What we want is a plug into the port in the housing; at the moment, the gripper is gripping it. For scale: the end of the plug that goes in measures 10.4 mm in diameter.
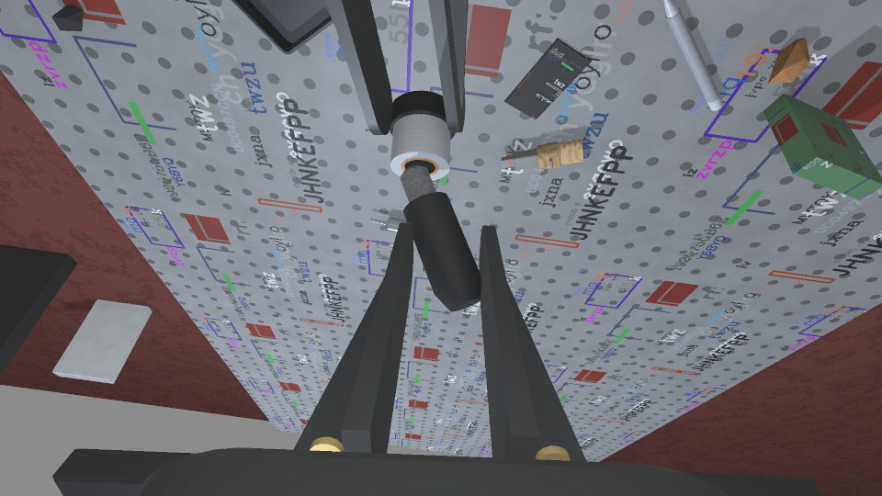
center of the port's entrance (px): (420, 167)
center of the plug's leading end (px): (412, 170)
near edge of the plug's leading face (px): (412, 165)
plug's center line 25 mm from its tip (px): (436, 232)
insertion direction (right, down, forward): [0.04, -0.94, 0.33]
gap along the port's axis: 2 mm
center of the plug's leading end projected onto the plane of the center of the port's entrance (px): (412, 167)
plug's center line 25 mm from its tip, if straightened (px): (408, 236)
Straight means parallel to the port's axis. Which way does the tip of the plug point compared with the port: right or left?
Left
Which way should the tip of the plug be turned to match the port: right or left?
Right
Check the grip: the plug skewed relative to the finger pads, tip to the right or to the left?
left
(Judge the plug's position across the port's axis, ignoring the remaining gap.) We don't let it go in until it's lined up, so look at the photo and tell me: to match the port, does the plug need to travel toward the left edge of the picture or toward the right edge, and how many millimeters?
Toward the right edge, 3 mm
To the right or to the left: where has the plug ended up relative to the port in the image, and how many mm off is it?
To the left, 3 mm
